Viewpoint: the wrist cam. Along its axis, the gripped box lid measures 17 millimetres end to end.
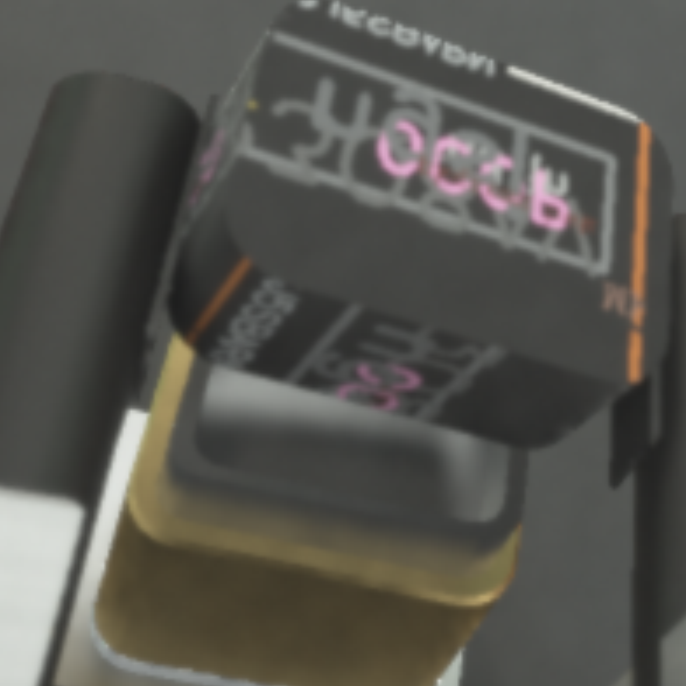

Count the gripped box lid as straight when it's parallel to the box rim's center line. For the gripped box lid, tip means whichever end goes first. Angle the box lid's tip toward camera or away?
toward
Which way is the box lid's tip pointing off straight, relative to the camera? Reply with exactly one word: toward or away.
away
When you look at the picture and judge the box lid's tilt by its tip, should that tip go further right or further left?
The tip should go further right.
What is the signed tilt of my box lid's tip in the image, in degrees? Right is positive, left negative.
-10°
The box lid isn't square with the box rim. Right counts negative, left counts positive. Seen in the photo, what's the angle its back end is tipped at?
-10°
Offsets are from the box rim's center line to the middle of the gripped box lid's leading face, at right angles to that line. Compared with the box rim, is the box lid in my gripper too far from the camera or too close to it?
It's too far from the camera.
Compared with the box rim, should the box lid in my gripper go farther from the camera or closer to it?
It should go closer to the camera.
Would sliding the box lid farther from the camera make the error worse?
Yes
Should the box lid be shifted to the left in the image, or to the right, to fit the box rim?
It should be shifted to the right.
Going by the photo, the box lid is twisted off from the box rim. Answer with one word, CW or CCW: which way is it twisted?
CCW
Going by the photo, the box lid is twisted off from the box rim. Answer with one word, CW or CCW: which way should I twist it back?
CW
